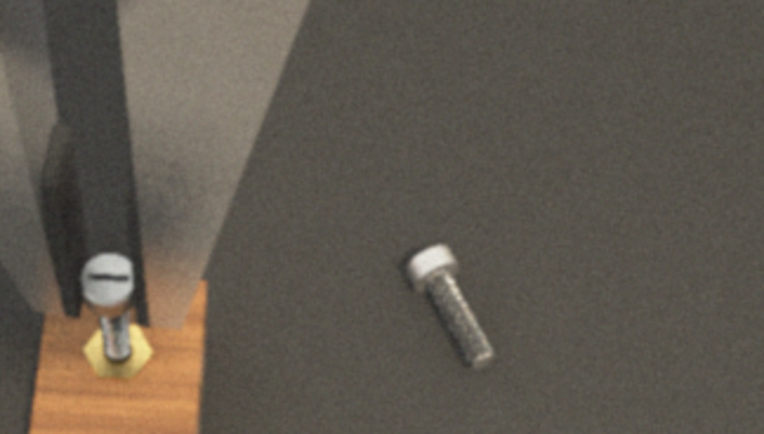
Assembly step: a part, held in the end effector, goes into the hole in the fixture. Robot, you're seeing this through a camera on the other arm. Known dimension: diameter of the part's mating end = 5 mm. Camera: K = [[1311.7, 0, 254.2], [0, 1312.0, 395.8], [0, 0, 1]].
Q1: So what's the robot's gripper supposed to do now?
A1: It's lined up and straight, so guide it straight in.
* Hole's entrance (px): [118, 350]
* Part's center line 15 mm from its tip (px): [112, 305]
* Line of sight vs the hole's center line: 27.0°
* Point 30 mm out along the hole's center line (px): [105, 264]
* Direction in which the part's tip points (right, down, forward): [-0.04, 0.42, 0.91]
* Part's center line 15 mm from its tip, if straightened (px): [111, 305]
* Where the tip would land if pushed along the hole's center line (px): [118, 351]
